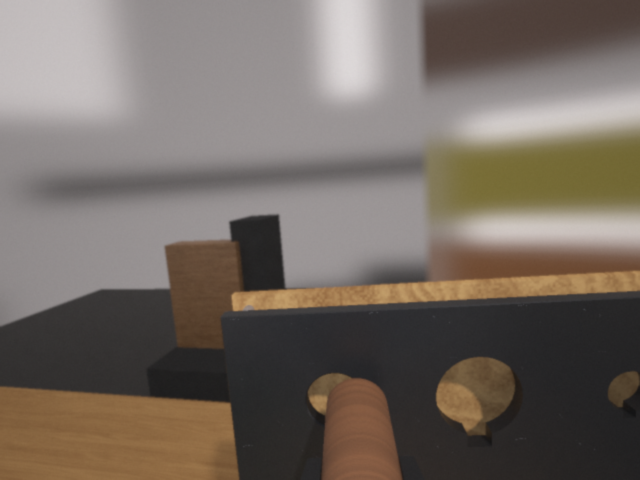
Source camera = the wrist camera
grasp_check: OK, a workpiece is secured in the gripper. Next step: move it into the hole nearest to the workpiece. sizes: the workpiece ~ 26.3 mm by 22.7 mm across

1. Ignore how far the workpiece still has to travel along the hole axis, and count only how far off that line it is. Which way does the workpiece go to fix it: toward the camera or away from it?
Away from the camera, 4.3 mm.
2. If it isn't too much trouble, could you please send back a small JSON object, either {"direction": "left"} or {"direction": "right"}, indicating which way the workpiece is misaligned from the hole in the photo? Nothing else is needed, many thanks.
{"direction": "right"}
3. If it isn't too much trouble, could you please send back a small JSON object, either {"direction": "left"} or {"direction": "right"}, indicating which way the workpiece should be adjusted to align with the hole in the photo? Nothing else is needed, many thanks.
{"direction": "left"}
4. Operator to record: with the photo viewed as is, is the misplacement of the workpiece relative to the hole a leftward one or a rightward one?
Rightward
